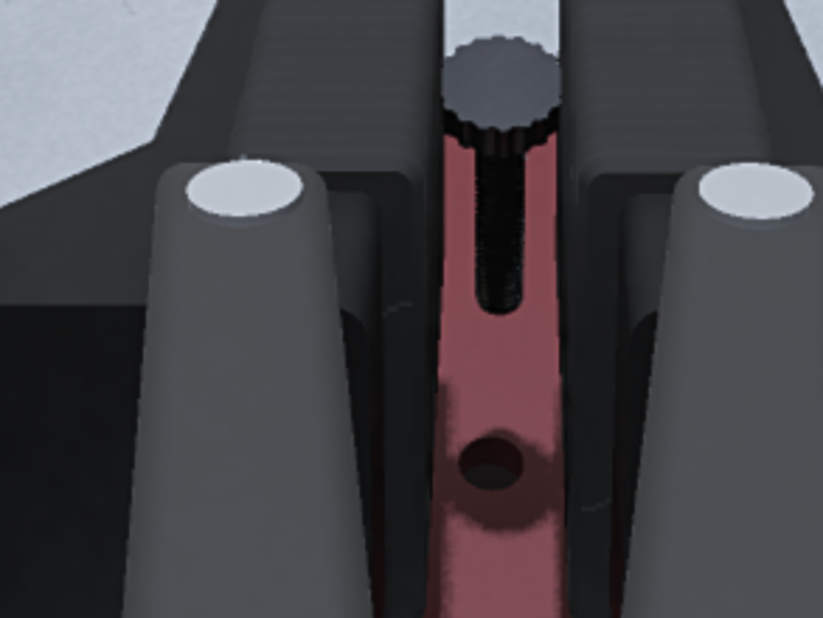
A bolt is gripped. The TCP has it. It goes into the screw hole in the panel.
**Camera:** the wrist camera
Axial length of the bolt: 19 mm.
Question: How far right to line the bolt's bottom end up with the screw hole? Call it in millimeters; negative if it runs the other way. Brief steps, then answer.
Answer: Leading end at (499, 297), screw hole at (491, 463)
Gap along the axis ≈ 12.7 mm
Pushed straight in, it lands at (490, 432)
Its miss has a component of 2.8 px left
Scale that way ≈ 15.73 px/mm
Offset = 2.8 / 15.73 = 0.2 mm
Answer: 0.2
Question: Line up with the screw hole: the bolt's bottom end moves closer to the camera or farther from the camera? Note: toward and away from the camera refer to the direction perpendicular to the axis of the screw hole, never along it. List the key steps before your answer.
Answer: Leading end at (499, 297), screw hole at (491, 463)
Gap along the axis ≈ 12.7 mm
Pushed straight in, it lands at (490, 432)
Its miss has a component of 30.9 px farther from the camera
Scale that way ≈ 12.85 px/mm
Offset = 30.9 / 12.85 = 2.4 mm
Answer: closer
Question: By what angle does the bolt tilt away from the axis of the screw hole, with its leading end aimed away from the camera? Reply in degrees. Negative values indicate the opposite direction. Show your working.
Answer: If it were straight, the bolt would be seen about 42° from end-on
It's seen about 38° from end-on
Its top leans 42 - 38 = 4° closer to the camera, so its leading end points farther from the camera
Answer: 4
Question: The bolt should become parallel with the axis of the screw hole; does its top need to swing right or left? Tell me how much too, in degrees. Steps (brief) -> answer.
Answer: Leading end at (499, 297)
10 mm back along its center line: (500, 189)
If it were straight, that would be at (507, 180)
The difference has a component of 6.2 px left
At about 17.29 px/mm, that's 6.2 / 17.29 = 0.4 mm
Its top leans asin(0.4 / 10) = 2° that way, so its leading end points right
Answer: 2° right
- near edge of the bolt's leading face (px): (498, 317)
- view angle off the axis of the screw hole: 38°
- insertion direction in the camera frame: [-0.05, 0.80, 0.60]
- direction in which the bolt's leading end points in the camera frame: [-0.02, 0.76, 0.65]
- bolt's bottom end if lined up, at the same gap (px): (500, 328)
